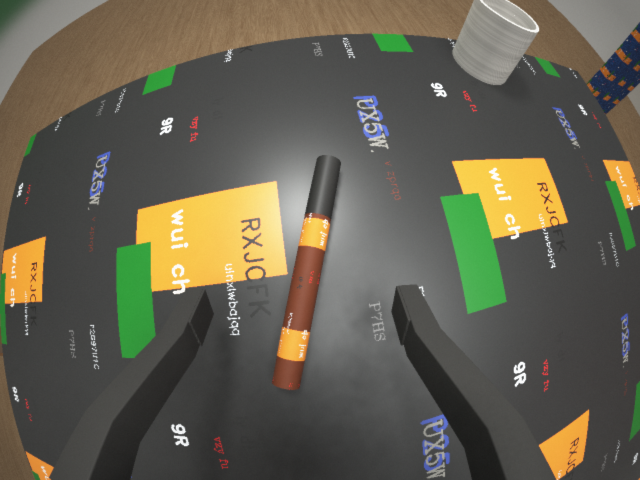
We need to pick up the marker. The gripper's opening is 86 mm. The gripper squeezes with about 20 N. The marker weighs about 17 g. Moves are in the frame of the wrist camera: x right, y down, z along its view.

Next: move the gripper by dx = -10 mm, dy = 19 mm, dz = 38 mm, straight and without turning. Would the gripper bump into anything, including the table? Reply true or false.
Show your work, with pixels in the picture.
Path of the gripper's tip: (299, 302) to (287, 319)
Height above the table: 40 mm to -2 mm
After 37 mm, a finger hits the table at (378, 323).
Answer: true

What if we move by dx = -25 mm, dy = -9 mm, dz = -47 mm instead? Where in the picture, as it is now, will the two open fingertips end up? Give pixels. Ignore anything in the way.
(101, 298) and (352, 307)

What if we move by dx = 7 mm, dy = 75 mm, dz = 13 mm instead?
(242, 417) and (389, 415)

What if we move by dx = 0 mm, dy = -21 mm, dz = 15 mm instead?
(219, 256) and (386, 252)

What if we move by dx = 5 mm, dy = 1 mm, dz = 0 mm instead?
(220, 303) and (404, 300)
